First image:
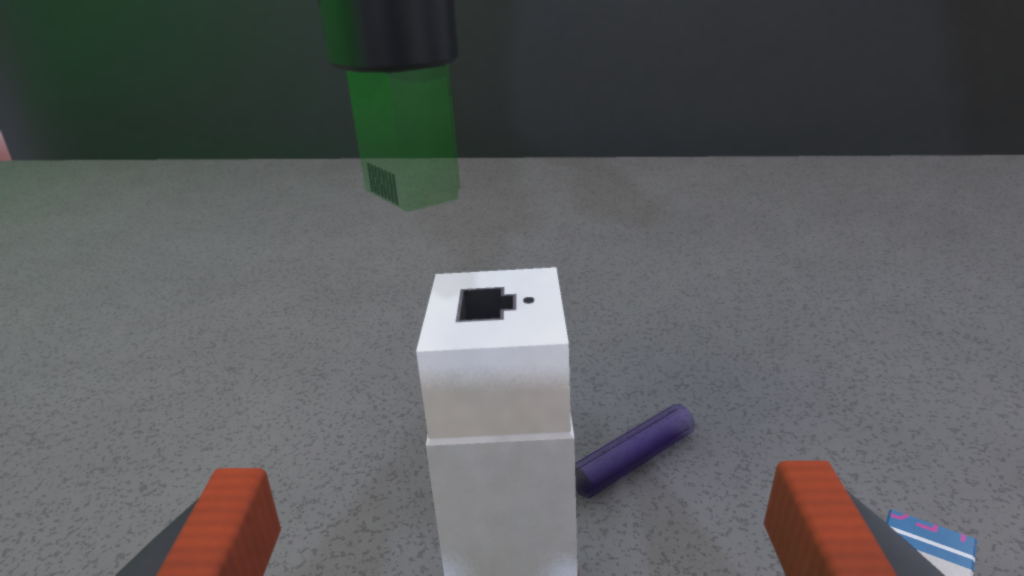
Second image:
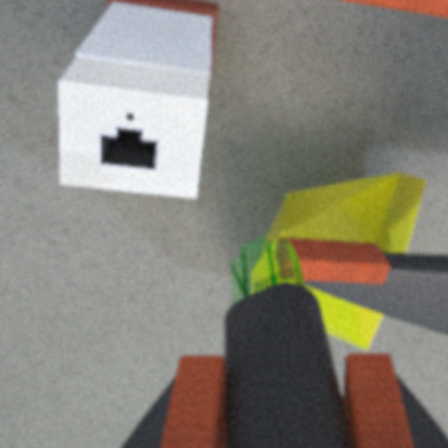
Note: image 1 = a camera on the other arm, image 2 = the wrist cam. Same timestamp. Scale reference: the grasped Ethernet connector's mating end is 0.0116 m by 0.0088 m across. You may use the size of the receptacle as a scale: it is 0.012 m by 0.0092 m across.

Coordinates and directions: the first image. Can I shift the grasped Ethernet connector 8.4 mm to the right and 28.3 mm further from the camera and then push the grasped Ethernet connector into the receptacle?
Not yet. Turn the grasped Ethernet connector 34.0° clockwise, as seen from its back end. Then make that move, and push it straight in.
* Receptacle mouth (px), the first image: (481, 303)
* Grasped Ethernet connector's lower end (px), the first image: (410, 195)
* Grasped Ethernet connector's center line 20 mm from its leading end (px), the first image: (386, 14)
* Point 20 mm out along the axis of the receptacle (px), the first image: (471, 195)
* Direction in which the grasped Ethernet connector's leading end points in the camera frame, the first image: [0.06, 0.90, 0.42]
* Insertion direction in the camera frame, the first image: [0.06, 0.90, 0.42]
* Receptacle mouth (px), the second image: (128, 152)
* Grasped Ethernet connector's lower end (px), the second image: (265, 261)
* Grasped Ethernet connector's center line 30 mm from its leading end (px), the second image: (281, 385)
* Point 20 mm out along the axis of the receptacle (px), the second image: (114, 198)
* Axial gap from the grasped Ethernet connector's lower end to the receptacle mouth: 29.2 mm
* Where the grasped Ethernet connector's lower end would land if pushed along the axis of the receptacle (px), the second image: (255, 186)
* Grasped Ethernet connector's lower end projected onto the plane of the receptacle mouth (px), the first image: (436, 399)
